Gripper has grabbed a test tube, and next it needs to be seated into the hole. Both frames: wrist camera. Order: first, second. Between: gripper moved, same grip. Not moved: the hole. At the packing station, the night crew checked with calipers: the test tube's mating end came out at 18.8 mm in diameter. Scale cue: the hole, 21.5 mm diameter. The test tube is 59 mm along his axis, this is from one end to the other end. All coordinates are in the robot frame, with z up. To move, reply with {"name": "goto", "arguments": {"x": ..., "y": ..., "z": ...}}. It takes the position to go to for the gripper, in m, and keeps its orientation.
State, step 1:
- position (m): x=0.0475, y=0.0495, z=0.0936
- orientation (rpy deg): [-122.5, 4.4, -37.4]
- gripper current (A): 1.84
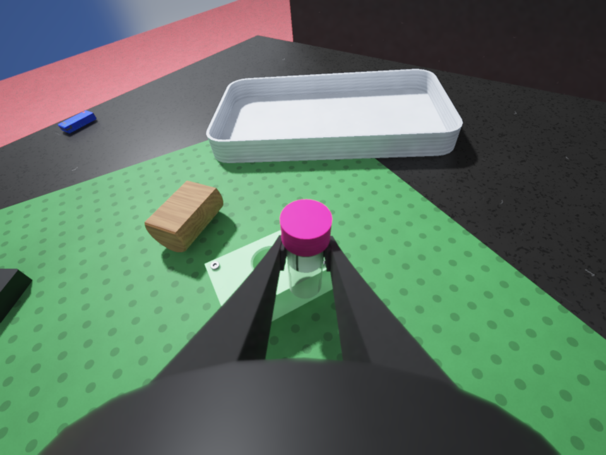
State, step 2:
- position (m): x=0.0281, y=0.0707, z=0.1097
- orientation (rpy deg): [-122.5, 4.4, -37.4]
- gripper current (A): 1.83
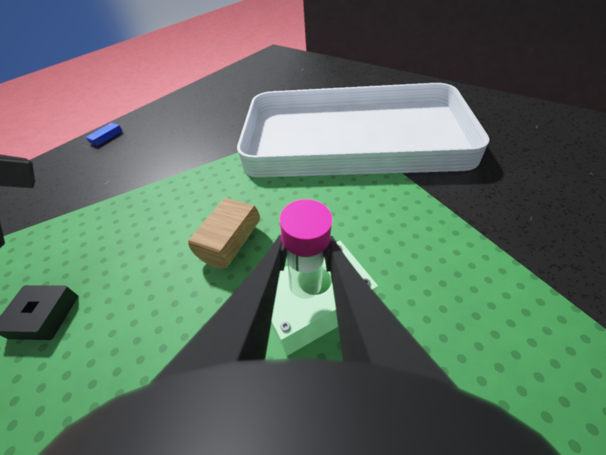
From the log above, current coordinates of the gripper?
x=0.0281, y=0.0707, z=0.1097
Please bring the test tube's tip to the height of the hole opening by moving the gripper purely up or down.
{"name": "goto", "arguments": {"x": 0.0281, "y": 0.0707, "z": 0.0919}}
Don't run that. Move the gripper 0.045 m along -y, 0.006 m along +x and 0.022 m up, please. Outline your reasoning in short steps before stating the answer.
Now at x=0.0281, y=0.0707, z=0.1097
Move by x=0.0060, y=-0.0450, z=0.0220
x: 0.0281 + 0.0060 = 0.0341
y: 0.0707 - 0.0450 = 0.0257
z: 0.1097 + 0.0220 = 0.1317
Final answer: {"name": "goto", "arguments": {"x": 0.0341, "y": 0.0257, "z": 0.1317}}
